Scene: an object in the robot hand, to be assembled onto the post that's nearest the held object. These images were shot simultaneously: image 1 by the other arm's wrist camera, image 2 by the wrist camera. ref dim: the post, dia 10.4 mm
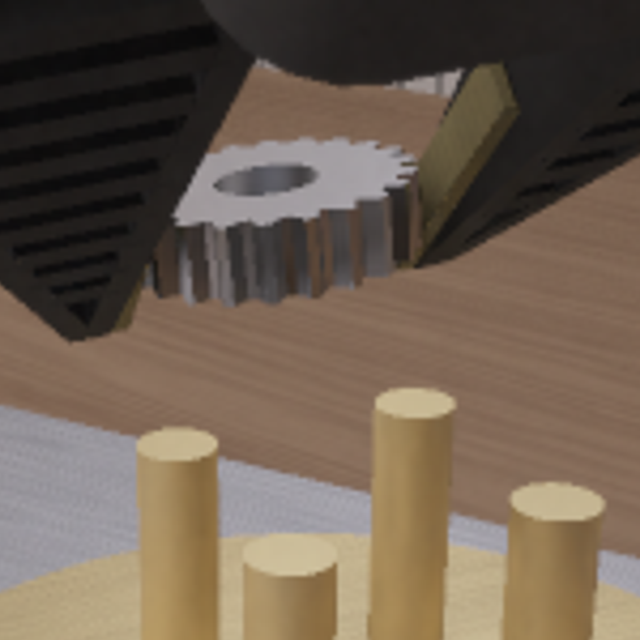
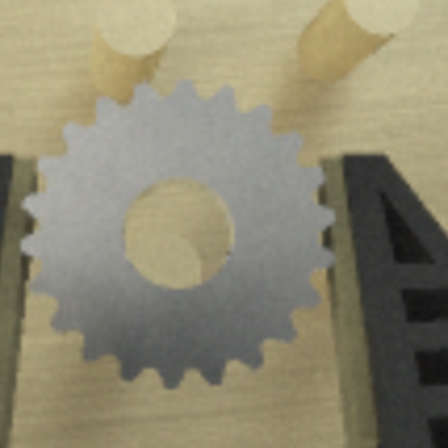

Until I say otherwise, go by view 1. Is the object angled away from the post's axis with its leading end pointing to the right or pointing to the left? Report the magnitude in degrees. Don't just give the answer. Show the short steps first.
Leading end at [273, 254]
10 mm back along its center line: [264, 159]
If it were straight, that would be at [274, 158]
The difference has a component of 9.5 px to the left
At about 10.01 px/mm, that's 9.5 / 10.01 = 0.9 mm
Its rear end leans asin(0.9 / 10) = 5° that way, so its leading end points to the right
So: Right, 5°
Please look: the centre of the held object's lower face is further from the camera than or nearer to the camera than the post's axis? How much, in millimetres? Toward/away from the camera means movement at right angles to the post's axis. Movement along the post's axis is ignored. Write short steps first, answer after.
Leading end at [273, 254], post at [289, 554]
Gap along the axis ≈ 33.5 mm
Pushed straight on, it lands at [272, 545]
Its miss has a component of 8.4 px further from the camera
Scale that way ≈ 4.06 px/mm
Offset = 8.4 / 4.06 = 2.1 mm
So: Further, 2.1 mm
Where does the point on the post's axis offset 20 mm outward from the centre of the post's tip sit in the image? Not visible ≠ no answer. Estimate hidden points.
[291, 384]
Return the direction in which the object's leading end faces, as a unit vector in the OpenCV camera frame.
[0.14, 0.89, 0.43]
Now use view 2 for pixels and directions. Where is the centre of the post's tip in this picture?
[161, 272]
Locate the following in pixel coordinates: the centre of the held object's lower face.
[178, 238]
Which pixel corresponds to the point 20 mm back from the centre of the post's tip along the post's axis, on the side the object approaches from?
[176, 267]
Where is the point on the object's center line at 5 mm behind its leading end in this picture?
[178, 234]
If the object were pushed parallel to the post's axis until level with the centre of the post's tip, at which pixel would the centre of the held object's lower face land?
[152, 251]
